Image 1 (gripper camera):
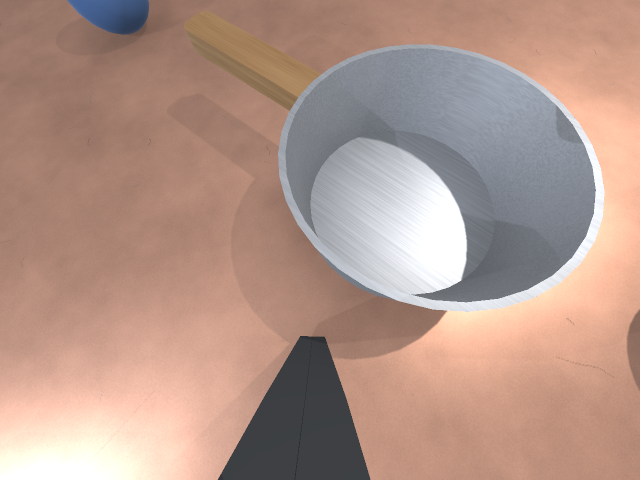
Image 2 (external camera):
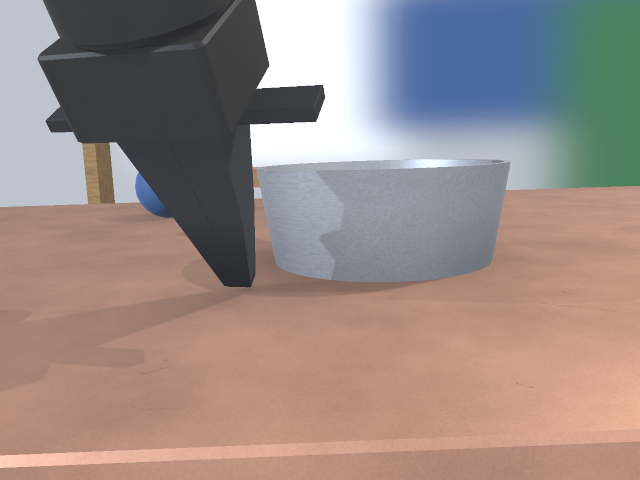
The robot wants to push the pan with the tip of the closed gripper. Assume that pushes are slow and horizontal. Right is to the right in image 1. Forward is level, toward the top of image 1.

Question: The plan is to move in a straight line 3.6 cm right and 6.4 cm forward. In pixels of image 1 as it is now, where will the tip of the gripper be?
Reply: (369, 235)

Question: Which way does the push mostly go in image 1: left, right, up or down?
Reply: up

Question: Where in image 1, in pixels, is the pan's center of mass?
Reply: (400, 184)

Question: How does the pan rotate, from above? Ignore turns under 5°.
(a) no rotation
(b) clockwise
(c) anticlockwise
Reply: a

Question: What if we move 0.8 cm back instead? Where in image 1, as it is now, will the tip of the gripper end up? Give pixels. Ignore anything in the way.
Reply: (312, 357)

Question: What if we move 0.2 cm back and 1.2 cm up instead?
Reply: (311, 347)
